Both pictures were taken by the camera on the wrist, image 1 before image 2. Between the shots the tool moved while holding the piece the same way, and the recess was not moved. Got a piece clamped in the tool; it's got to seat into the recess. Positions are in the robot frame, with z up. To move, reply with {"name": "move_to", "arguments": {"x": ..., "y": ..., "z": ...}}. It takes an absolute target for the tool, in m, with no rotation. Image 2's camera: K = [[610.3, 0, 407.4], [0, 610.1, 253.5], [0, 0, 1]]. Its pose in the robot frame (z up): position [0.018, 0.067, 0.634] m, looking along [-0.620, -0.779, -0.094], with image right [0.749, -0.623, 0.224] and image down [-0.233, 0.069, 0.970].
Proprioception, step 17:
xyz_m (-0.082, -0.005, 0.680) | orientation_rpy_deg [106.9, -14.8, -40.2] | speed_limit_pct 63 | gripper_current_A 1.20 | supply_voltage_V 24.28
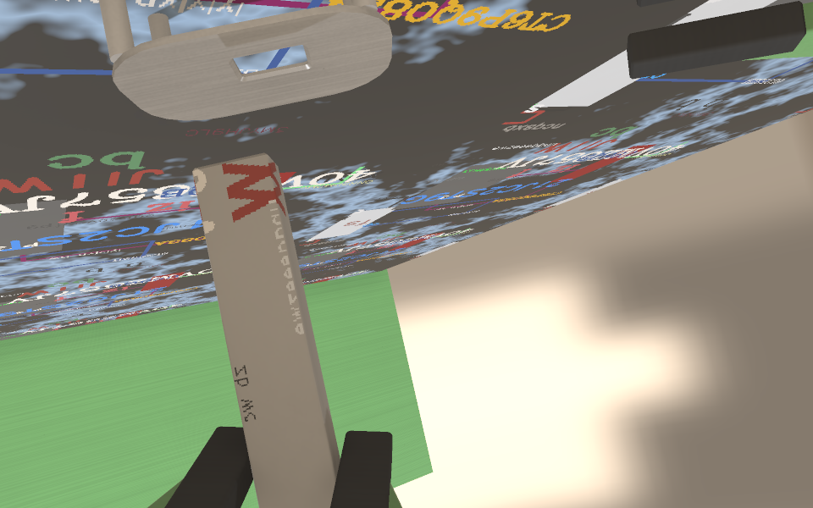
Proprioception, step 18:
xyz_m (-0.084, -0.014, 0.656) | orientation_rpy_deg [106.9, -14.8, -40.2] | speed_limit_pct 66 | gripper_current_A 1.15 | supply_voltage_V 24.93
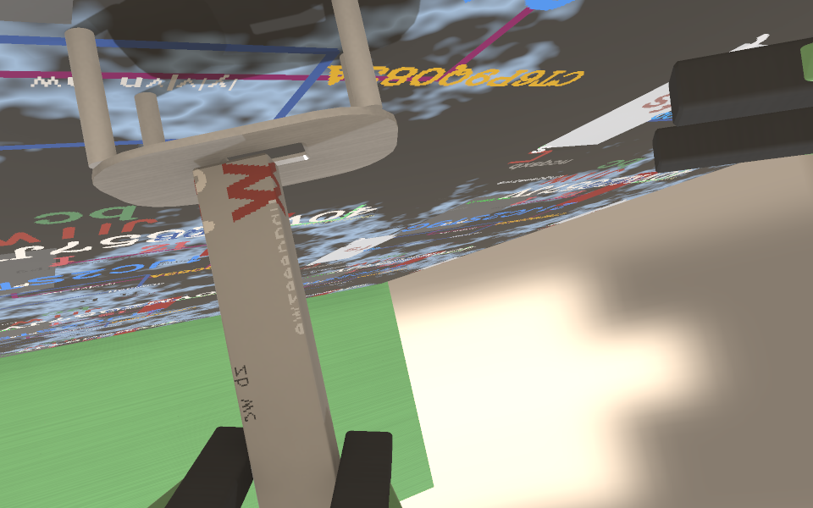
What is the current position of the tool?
(-0.084, -0.014, 0.656)
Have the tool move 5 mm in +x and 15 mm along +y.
{"name": "move_to", "arguments": {"x": -0.079, "y": 0.001, "z": 0.656}}
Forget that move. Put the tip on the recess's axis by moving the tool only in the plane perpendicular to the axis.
{"name": "move_to", "arguments": {"x": -0.082, "y": -0.021, "z": 0.656}}
